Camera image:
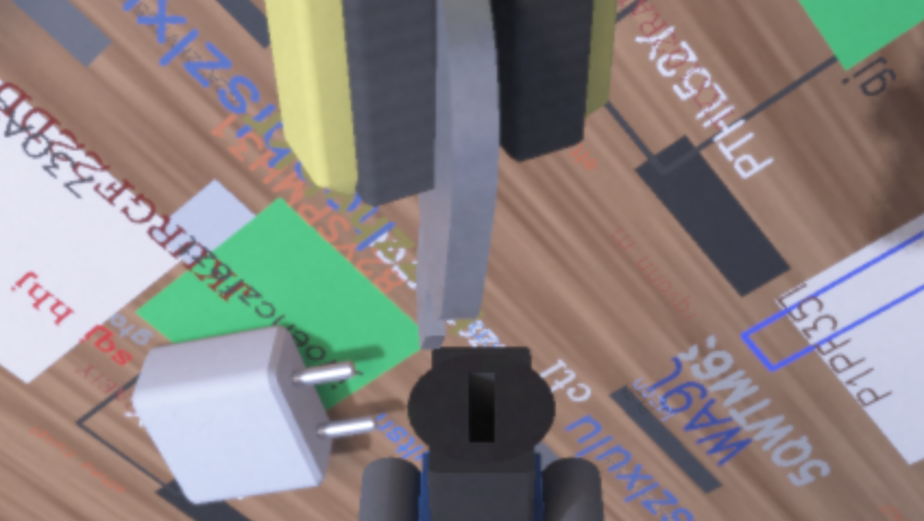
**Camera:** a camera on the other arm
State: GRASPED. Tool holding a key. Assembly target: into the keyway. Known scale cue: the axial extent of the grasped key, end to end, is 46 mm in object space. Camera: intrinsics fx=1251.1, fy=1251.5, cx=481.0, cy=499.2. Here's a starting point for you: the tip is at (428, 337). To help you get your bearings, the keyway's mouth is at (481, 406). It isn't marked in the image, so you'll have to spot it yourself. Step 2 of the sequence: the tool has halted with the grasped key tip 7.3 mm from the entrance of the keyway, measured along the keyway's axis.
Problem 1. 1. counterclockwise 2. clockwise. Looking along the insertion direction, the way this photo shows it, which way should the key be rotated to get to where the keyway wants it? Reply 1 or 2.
2

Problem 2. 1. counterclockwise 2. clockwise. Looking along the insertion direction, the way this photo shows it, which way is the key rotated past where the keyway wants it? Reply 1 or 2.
1

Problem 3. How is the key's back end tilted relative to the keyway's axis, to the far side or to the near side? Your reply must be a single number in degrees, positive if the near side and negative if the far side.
15.0

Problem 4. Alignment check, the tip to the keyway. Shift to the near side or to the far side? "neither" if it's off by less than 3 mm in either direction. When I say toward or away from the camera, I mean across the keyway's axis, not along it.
neither

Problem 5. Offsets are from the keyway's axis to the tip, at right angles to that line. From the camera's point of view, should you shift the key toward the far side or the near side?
The near side

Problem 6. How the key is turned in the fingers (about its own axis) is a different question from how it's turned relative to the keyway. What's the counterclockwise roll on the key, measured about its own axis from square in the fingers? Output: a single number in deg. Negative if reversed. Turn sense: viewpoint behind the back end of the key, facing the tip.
-19.1

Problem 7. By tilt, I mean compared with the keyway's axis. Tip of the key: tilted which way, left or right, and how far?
4.1° to the left

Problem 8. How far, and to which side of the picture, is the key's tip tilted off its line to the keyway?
4.1° to the left

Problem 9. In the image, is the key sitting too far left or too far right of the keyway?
Left

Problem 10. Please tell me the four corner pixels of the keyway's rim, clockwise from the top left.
(468, 372), (494, 372), (494, 442), (467, 442)

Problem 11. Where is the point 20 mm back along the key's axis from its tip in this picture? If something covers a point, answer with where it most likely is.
(438, 207)

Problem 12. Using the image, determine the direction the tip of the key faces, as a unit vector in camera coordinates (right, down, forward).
[-0.08, 0.41, 0.91]

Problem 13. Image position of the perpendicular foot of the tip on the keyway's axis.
(481, 353)

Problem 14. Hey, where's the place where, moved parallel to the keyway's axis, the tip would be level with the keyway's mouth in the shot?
(431, 390)

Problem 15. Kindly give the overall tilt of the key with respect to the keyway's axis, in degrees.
15.5°
